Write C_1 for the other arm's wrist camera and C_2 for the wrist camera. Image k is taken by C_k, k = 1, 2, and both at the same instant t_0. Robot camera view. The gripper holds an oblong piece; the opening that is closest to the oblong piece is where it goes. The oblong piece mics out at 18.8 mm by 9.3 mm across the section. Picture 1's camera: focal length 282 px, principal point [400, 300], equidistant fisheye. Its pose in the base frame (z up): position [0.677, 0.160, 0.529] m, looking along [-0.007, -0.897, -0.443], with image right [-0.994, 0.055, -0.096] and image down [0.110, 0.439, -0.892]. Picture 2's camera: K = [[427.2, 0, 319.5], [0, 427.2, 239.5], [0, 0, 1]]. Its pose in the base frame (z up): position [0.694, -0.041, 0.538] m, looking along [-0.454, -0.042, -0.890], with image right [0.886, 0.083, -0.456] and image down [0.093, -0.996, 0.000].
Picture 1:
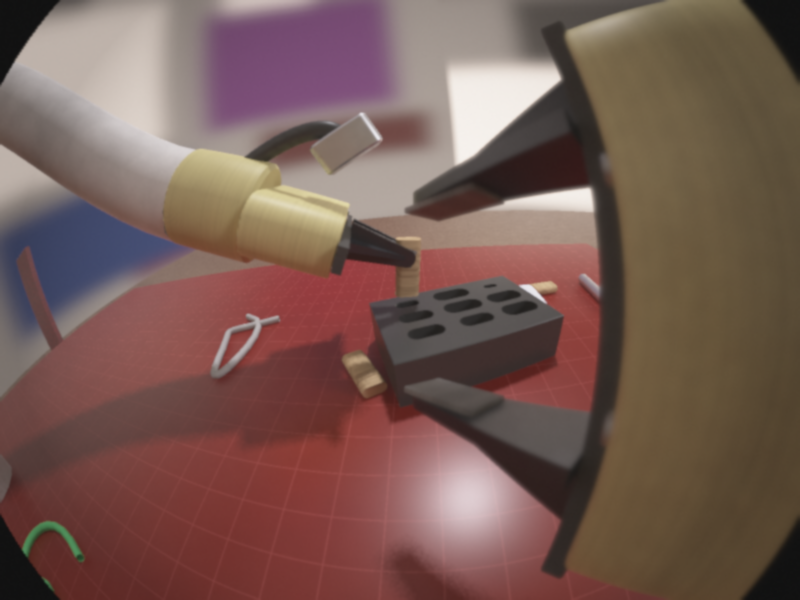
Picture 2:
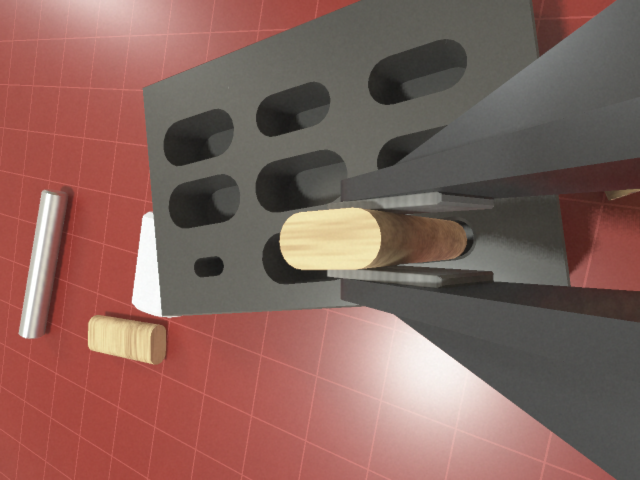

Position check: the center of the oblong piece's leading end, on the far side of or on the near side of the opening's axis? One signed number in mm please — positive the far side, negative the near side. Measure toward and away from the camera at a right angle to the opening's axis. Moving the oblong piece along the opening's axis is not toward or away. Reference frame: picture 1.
0
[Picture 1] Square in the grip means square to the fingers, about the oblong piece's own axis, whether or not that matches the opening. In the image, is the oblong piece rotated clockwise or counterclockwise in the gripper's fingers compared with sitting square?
counterclockwise
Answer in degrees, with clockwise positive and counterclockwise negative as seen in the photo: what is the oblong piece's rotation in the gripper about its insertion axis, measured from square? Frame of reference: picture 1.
-2°
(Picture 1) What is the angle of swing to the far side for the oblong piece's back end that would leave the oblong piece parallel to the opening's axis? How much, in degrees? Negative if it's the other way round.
-1
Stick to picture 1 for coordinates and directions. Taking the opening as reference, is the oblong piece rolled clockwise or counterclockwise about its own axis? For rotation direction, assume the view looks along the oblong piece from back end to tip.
Clockwise
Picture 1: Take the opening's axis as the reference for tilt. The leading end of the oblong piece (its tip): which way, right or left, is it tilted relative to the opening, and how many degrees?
Left, 7°
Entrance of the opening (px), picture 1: [407, 303]
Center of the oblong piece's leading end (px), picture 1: [406, 294]
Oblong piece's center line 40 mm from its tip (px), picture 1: [408, 245]
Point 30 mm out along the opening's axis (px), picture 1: [404, 268]
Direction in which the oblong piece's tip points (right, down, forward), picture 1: [-0.02, 0.90, 0.43]
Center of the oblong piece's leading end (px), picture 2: [427, 240]
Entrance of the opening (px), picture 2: [435, 240]
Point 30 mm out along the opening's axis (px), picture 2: [402, 240]
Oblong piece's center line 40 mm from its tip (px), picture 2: [344, 239]
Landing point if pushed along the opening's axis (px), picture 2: [434, 240]
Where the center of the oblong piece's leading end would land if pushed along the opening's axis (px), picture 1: [407, 303]
